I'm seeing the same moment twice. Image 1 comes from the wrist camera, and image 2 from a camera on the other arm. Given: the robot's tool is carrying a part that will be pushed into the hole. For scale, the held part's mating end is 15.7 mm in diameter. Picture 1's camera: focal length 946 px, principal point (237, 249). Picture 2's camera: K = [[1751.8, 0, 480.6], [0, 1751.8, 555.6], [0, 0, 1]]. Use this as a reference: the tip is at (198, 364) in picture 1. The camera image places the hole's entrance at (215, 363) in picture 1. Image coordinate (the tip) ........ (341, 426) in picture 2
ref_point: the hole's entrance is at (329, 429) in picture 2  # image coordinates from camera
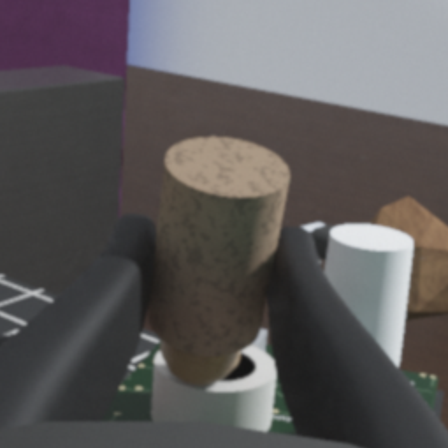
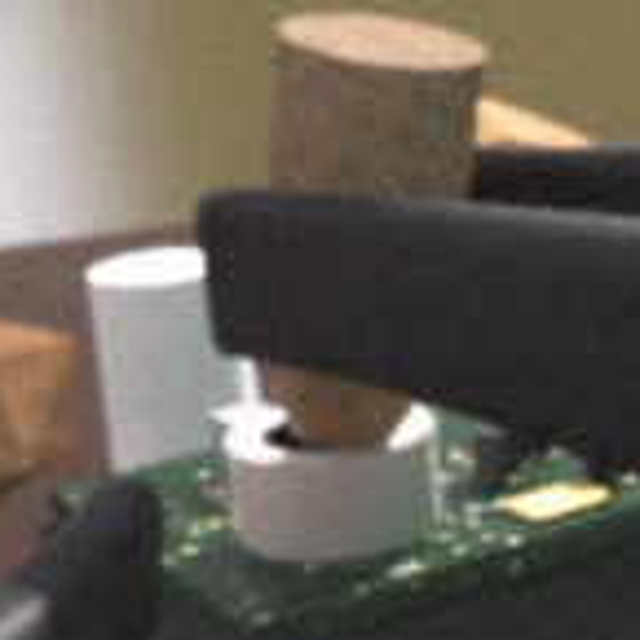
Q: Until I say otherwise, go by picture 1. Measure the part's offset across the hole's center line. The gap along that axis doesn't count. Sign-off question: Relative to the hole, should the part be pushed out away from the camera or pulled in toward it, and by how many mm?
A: Out away from the camera, 6.2 mm
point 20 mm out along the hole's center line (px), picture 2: (309, 265)
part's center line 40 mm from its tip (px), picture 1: (224, 186)
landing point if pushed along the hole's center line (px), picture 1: (197, 375)
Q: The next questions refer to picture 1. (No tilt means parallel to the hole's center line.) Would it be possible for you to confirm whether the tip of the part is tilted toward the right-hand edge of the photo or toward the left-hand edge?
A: It is tilted toward the left-hand edge.
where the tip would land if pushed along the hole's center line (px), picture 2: (344, 446)
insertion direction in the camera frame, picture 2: [0.08, 0.93, 0.37]
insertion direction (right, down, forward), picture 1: [-0.08, 0.95, 0.32]
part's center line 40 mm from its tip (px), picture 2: (379, 80)
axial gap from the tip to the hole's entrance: 2.4 mm
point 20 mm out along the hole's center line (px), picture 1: (223, 271)
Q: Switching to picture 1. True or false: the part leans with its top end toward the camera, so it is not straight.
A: True
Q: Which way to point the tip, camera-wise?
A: Toward the camera.
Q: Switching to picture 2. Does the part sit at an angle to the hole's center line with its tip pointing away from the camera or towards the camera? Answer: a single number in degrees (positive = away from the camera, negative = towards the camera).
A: 8.2
